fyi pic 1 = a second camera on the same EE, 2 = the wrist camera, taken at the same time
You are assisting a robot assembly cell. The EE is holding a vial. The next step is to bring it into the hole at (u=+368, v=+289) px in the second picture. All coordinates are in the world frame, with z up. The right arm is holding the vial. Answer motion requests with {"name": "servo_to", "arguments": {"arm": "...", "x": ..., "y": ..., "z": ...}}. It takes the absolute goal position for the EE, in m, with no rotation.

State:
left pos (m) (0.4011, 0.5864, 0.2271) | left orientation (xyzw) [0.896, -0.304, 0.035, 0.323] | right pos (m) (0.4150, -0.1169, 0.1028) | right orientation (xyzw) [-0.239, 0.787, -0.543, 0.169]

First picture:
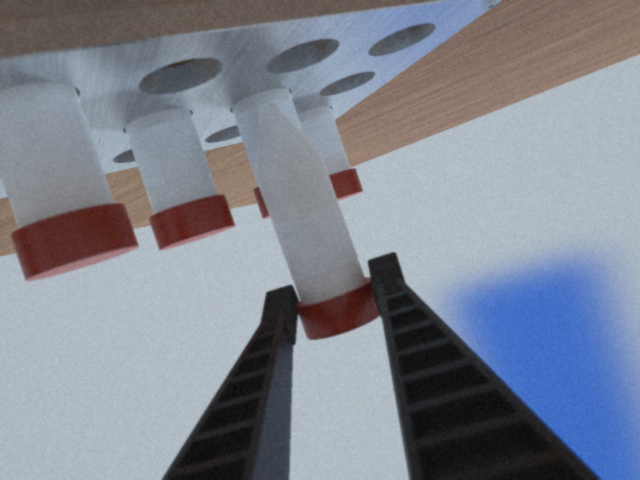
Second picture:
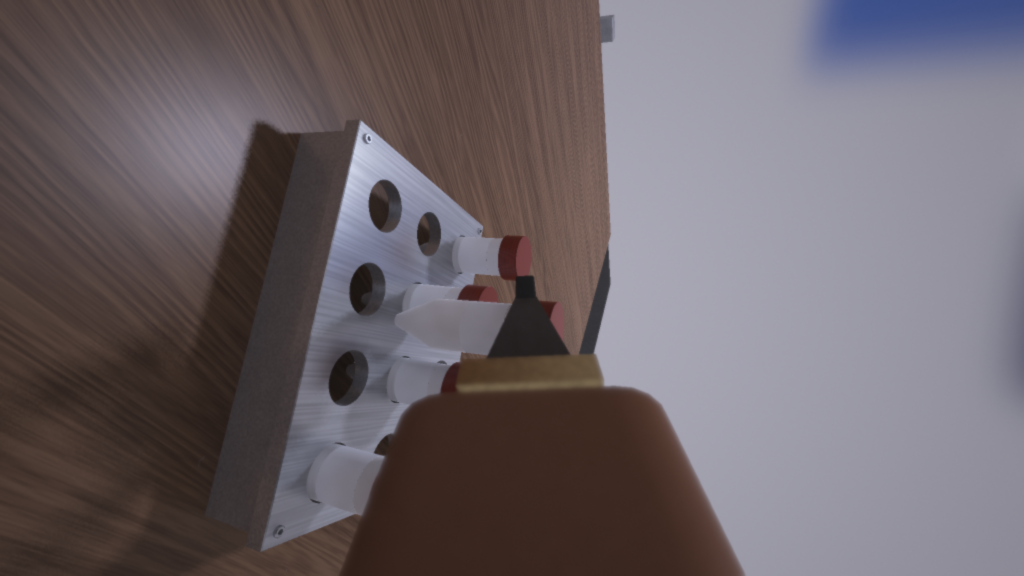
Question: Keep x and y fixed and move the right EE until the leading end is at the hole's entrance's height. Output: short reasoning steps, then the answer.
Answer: Now at (0.4150, -0.1169, 0.1028)
Move by (0.0000, 0.0000, -0.0092)
x: 0.4150 + 0.0000 = 0.4150
y: -0.1169 + 0.0000 = -0.1169
z: 0.1028 - 0.0092 = 0.0936
=> {"name": "servo_to", "arguments": {"arm": "right", "x": 0.4150, "y": -0.1169, "z": 0.0936}}
